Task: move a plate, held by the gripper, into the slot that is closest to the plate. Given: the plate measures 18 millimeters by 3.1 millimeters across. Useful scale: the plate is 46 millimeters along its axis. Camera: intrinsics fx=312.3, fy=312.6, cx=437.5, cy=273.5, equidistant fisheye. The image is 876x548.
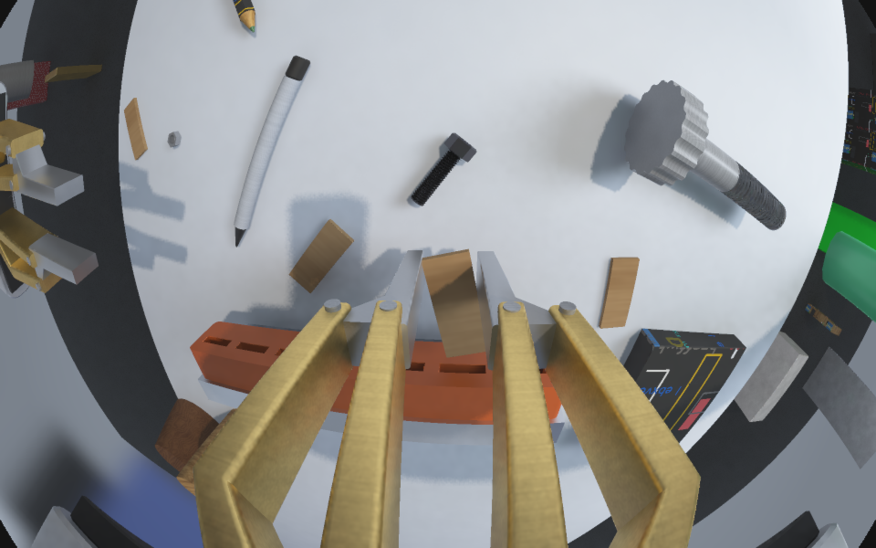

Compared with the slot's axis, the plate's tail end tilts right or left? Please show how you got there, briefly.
Leading end at (467, 352)
30 mm back along its center line: (453, 293)
If it were straight, that would be at (470, 292)
The difference has a component of 16.2 px left
At about 2.57 px/mm, that's 16.2 / 2.57 = 6.3 mm
Its tail end leans asin(6.3 / 30) = 12° that way, so its leading end points right
So: left

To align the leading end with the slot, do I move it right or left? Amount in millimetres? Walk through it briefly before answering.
Leading end at (467, 352), slot at (462, 368)
Gap along the axis ≈ 6.9 mm
Pushed straight in, it lands at (466, 364)
Its miss has a component of 3.5 px right
Scale that way ≈ 2.24 px/mm
Offset = 3.5 / 2.24 = 1.6 mm
So: 1.6 mm left

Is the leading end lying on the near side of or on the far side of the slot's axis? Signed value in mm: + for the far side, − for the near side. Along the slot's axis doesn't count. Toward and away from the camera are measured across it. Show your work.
Leading end at (467, 352), slot at (462, 368)
Gap along the axis ≈ 6.9 mm
Pushed straight in, it lands at (466, 364)
Its miss has a component of 4.3 px to the far side
Scale that way ≈ 1.48 px/mm
Offset = 4.3 / 1.48 = 2.9 mm
So: 2.9

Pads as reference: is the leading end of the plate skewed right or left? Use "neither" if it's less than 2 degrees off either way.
right
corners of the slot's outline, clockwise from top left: (440, 363), (485, 365), (485, 373), (439, 371)
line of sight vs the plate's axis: 51 degrees
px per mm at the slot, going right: 2.3
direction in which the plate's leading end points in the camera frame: [0.22, 0.89, 0.40]
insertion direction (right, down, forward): [0.01, 0.91, 0.43]
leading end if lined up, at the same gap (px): (463, 356)
